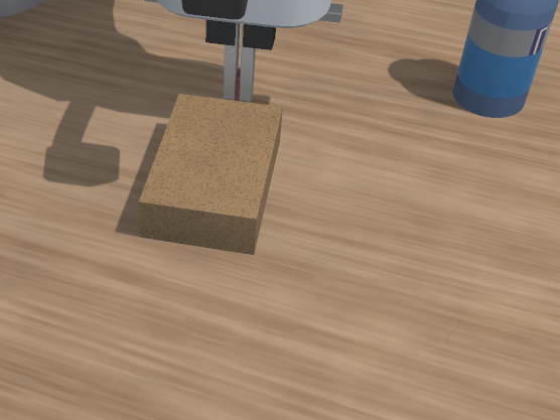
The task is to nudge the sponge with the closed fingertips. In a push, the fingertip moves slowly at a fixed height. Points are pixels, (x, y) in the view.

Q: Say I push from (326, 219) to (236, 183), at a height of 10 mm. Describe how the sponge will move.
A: It slides along with almost no turn.
